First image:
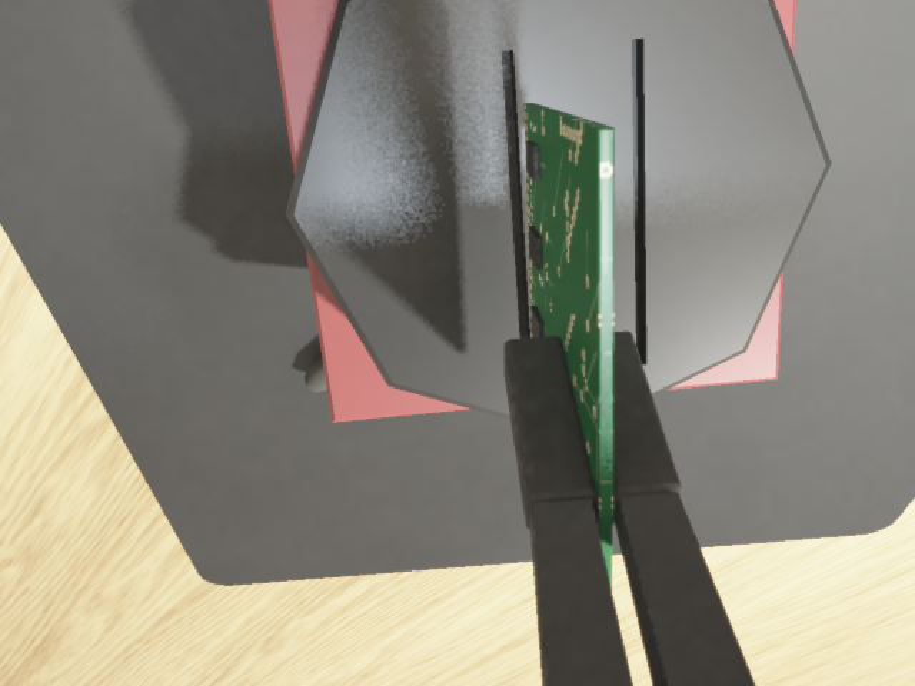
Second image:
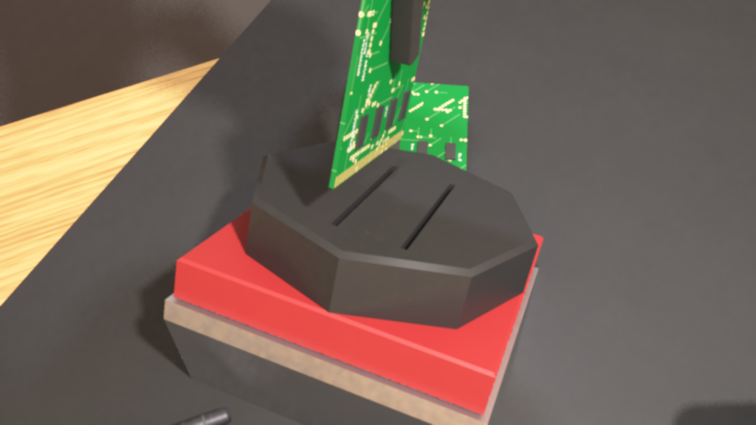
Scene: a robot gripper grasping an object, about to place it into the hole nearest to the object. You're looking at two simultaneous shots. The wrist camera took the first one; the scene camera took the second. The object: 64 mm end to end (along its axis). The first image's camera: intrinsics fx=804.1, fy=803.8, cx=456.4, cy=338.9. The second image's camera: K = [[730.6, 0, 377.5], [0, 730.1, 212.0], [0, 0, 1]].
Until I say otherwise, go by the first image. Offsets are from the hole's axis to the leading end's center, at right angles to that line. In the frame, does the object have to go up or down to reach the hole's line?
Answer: It has to go up in the frame.
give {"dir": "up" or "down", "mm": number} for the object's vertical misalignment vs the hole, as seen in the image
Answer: {"dir": "down", "mm": 8.4}
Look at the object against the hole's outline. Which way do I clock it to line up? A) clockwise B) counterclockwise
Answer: B
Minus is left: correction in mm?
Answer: -1.3 mm
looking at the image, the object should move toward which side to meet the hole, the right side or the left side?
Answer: the left side
